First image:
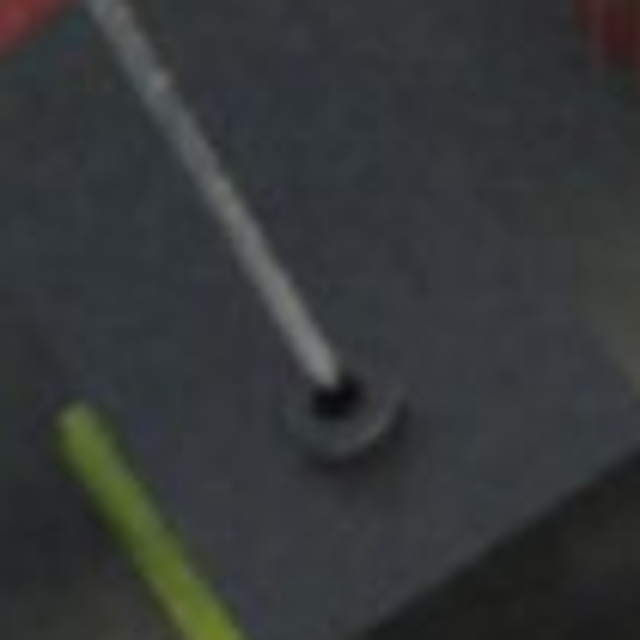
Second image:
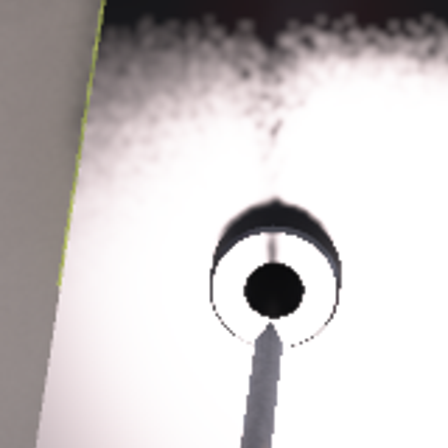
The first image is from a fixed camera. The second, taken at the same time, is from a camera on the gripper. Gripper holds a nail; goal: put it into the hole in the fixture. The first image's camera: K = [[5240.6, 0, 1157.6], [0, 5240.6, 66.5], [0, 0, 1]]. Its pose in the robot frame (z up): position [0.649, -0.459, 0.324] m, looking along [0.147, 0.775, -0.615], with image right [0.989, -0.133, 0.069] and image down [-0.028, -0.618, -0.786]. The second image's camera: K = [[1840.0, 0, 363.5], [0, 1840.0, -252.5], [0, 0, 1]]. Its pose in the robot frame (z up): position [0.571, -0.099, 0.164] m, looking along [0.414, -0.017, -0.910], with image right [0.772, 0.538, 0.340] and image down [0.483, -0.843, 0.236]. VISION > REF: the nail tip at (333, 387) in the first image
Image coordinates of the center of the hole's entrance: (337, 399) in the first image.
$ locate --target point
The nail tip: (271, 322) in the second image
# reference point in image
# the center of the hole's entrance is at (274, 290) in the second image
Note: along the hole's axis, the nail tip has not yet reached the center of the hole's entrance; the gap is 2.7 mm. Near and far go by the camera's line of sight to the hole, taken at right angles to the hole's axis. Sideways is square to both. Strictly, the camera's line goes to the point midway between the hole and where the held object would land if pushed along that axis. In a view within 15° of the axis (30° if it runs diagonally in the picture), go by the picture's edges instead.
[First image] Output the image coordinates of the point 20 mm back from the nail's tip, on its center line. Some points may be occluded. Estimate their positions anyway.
(242, 234)

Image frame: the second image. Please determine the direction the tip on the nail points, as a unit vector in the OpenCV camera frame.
[0.01, -0.19, 0.98]

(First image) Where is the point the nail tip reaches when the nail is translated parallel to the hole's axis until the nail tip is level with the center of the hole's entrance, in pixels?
(345, 407)

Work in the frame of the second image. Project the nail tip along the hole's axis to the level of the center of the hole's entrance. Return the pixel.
(273, 305)

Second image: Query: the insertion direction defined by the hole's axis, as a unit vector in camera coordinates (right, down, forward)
[0.01, -0.19, 0.98]

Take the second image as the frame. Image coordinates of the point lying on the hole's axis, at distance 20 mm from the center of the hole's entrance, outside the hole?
(256, 432)

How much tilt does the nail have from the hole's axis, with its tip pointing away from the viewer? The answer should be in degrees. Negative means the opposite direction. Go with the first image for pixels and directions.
0

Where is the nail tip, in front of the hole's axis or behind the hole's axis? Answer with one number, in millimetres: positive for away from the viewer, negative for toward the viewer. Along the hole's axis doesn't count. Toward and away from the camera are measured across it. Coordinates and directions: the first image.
-1

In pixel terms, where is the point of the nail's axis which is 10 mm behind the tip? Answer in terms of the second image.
(262, 392)

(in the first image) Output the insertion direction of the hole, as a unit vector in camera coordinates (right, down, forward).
[0.24, 0.64, 0.74]

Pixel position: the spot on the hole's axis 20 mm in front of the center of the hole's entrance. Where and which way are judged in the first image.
(246, 246)
